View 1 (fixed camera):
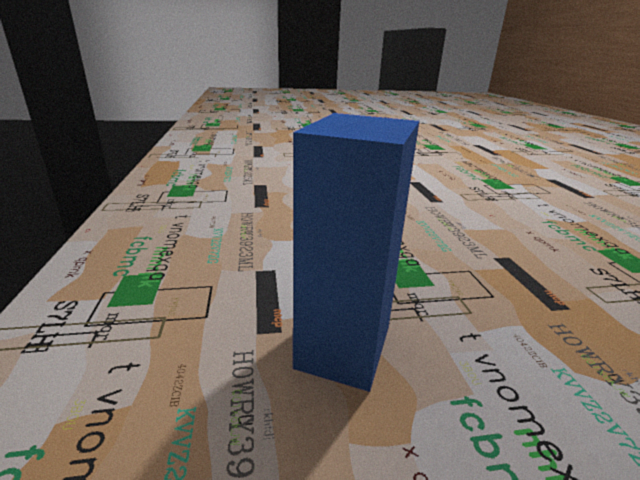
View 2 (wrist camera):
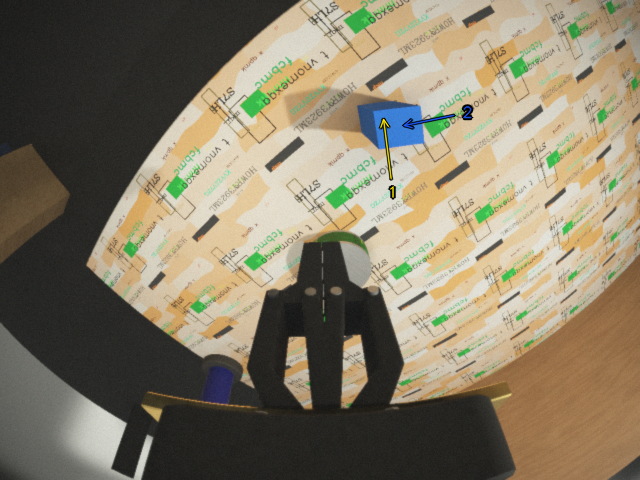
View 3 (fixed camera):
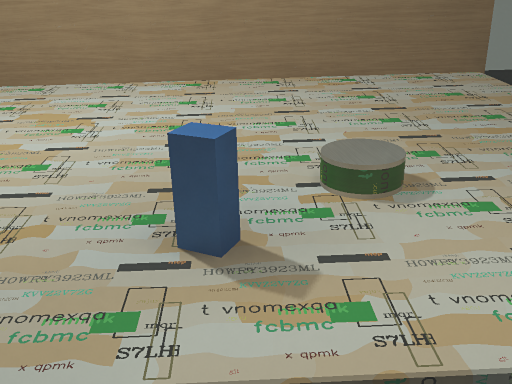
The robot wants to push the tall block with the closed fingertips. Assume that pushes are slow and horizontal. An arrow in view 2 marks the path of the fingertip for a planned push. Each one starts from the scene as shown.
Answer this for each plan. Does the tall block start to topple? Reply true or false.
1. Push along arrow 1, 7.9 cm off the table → true
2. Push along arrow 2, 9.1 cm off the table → true
